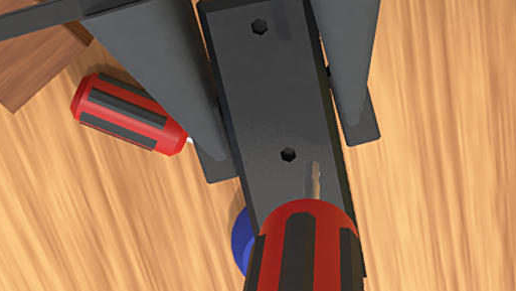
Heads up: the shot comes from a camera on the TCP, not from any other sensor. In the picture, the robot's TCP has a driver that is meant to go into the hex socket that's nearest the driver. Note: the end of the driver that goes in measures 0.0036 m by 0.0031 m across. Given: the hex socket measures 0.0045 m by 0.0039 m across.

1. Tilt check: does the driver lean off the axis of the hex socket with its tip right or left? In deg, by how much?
right, 2°
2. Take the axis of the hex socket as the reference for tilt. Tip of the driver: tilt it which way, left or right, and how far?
2° to the left
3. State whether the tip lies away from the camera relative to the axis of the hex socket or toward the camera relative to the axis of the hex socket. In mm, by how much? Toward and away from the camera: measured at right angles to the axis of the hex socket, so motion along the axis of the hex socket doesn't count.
toward, 4.2 mm
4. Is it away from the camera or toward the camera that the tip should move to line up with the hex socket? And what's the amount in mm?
away, 4.2 mm
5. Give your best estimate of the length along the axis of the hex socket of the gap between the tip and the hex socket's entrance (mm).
18.3 mm
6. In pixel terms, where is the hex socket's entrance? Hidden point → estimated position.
(288, 154)
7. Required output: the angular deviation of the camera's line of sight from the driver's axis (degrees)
26°
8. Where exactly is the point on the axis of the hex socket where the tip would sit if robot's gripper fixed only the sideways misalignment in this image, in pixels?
(286, 182)
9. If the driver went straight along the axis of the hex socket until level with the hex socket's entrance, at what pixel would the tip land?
(311, 140)
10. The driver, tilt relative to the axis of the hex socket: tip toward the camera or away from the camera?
toward
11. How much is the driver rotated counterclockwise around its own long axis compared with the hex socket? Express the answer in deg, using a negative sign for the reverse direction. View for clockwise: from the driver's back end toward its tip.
-12
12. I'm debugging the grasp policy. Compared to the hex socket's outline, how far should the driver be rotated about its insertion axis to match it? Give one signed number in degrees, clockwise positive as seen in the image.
-12°
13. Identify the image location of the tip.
(312, 166)
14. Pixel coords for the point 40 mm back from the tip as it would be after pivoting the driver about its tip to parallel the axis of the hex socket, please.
(316, 249)
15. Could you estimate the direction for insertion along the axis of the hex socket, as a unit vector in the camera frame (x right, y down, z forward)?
[0.00, -0.32, 0.95]
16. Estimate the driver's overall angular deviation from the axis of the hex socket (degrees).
4°
